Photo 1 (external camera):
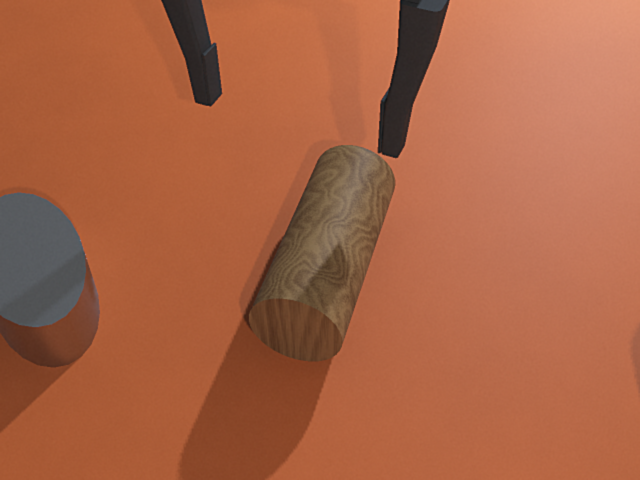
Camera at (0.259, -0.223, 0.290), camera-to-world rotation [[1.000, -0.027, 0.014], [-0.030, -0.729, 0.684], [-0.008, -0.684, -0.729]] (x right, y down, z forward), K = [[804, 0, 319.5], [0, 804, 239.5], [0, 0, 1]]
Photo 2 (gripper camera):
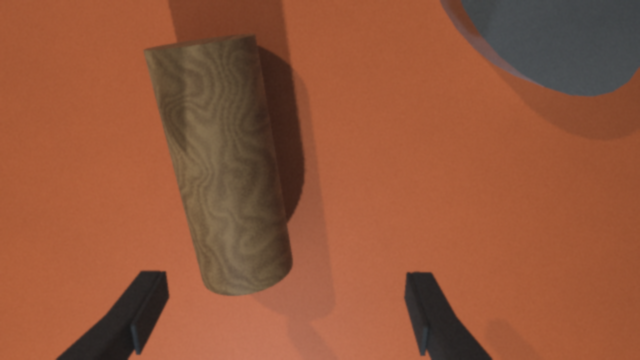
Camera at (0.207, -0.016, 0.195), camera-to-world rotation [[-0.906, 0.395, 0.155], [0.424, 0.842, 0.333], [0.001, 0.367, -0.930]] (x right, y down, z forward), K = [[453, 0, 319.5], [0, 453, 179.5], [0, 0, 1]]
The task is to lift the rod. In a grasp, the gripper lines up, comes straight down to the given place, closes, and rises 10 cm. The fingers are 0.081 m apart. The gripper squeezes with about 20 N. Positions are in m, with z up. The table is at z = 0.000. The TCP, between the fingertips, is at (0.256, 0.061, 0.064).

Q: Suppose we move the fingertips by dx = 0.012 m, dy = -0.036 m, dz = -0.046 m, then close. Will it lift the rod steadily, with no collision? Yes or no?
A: Yes

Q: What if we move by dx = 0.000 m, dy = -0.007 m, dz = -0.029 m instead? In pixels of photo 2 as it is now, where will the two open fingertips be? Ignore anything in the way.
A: (181, 229) and (386, 230)

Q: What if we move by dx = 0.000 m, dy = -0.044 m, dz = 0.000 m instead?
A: (91, 174) and (353, 175)

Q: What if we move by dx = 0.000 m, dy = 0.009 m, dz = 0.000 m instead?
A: (181, 303) and (414, 304)

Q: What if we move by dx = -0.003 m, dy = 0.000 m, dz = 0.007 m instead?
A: (170, 292) and (417, 293)
